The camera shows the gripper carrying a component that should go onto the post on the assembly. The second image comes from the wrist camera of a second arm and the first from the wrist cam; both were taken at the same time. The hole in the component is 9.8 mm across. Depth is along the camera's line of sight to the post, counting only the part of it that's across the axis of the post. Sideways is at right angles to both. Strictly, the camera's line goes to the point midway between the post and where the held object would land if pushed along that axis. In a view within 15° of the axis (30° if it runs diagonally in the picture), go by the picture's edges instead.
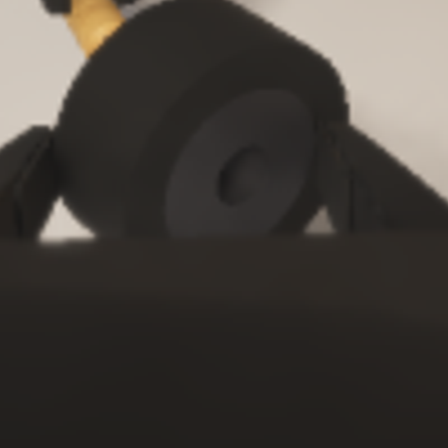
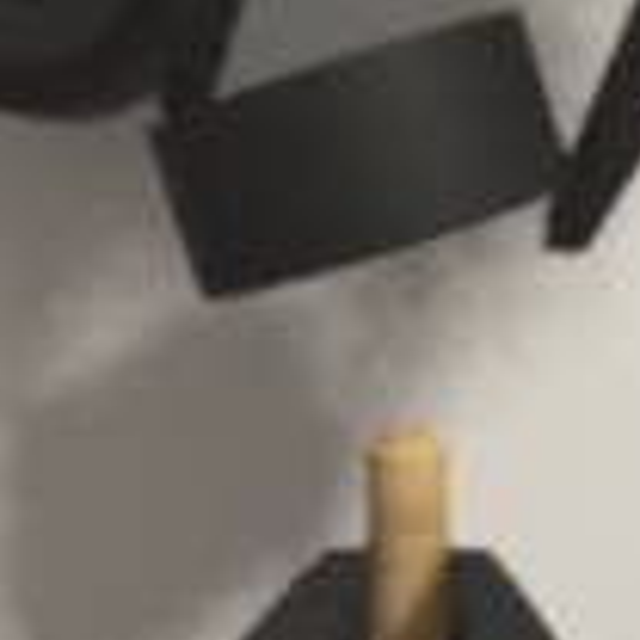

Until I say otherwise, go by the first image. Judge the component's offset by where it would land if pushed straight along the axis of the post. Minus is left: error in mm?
1 mm
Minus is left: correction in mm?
-1 mm
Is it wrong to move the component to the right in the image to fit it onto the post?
Yes
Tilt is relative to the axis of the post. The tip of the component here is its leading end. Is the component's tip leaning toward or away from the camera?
It's leaning toward the camera.
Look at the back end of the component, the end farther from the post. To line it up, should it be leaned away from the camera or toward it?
Toward it
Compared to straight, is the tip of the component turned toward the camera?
Yes
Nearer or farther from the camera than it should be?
farther
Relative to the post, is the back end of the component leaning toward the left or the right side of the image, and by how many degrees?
Toward the right side, 15 degrees
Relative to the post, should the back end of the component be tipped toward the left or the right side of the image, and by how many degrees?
Toward the left side, 15 degrees
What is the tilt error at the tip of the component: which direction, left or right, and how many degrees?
Left, 15°
